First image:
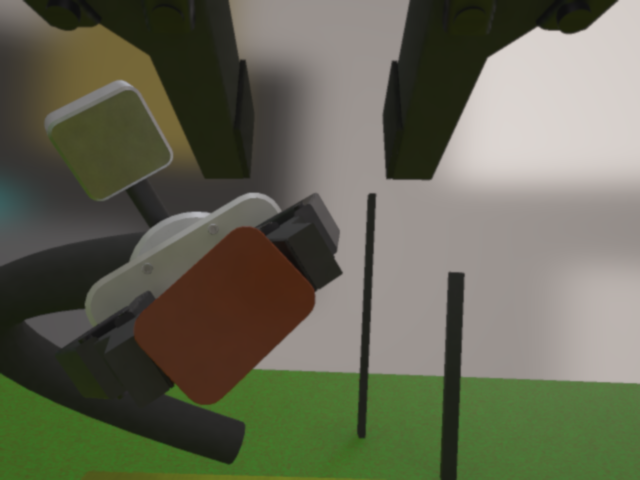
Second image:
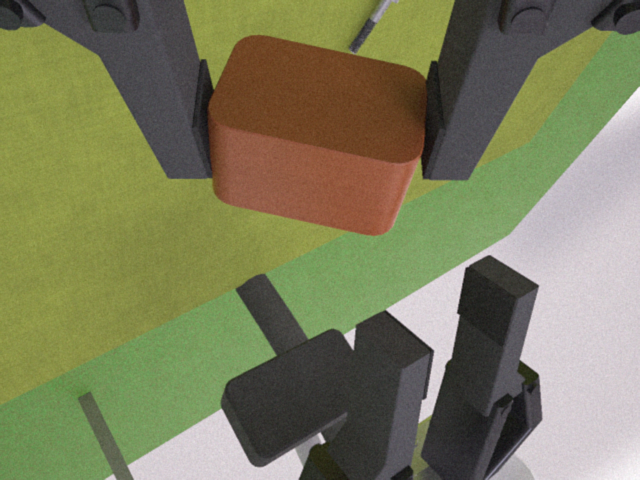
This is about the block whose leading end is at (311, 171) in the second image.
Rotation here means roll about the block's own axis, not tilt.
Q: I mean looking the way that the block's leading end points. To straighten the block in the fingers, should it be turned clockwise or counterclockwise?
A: Counterclockwise

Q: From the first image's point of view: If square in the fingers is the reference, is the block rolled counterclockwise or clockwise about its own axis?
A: Counterclockwise
